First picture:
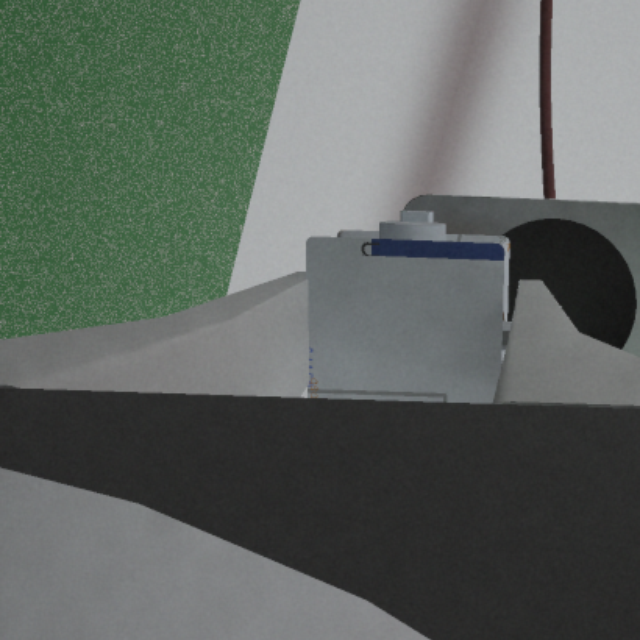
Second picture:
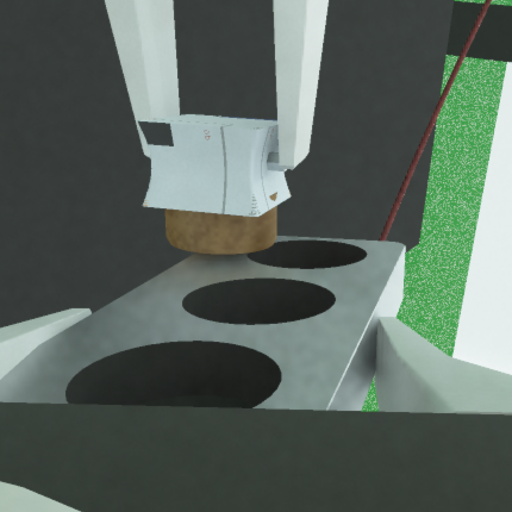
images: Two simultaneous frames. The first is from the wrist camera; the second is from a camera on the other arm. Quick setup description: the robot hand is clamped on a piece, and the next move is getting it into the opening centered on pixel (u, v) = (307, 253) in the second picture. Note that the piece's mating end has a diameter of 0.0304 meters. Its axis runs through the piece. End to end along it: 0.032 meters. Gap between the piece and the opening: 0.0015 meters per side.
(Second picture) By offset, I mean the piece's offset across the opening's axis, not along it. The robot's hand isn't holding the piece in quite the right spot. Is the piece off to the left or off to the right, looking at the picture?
It's off to the left.
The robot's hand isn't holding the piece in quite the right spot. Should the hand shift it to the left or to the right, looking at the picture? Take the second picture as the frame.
It should shift it to the right.
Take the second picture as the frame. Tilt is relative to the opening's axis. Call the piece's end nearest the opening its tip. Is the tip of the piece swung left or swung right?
It's swung left.
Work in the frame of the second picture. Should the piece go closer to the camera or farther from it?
Closer
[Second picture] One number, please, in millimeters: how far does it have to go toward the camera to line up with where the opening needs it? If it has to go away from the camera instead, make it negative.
+5 mm
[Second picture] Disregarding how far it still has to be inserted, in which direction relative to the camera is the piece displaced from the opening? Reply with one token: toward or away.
away
